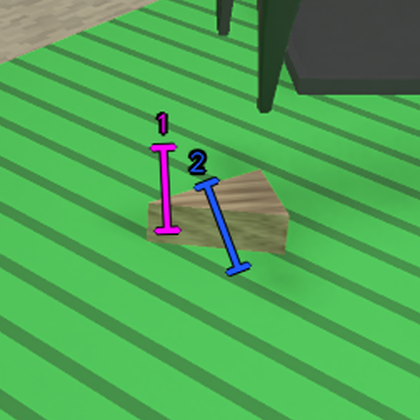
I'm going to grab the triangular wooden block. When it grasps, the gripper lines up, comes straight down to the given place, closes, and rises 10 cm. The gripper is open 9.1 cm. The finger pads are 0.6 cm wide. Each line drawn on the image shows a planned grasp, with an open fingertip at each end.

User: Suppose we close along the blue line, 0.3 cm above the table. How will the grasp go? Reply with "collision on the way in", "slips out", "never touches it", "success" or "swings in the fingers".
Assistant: success
